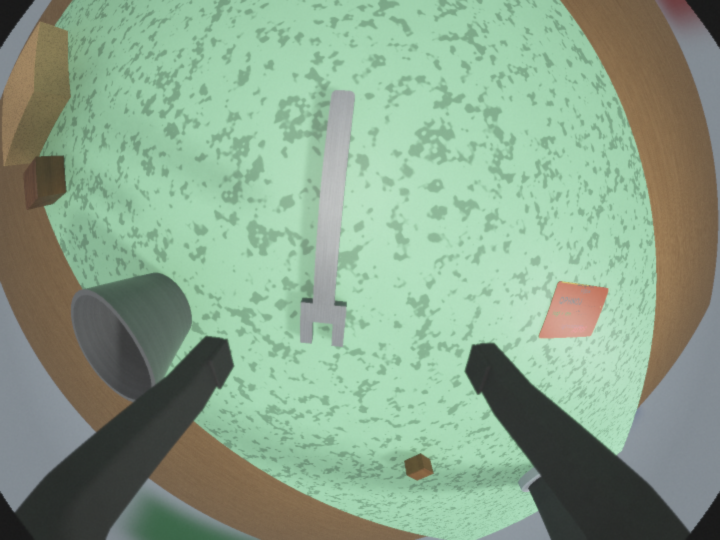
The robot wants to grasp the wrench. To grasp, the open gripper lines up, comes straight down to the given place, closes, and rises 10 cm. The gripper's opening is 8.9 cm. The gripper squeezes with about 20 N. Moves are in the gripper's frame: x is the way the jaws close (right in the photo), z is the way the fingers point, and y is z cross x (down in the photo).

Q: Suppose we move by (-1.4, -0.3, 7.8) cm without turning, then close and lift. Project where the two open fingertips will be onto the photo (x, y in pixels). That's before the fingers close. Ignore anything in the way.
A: (260, 275) and (400, 279)

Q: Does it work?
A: Yes.

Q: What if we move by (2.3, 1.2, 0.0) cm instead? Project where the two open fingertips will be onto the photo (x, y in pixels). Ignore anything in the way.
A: (292, 383) and (507, 375)
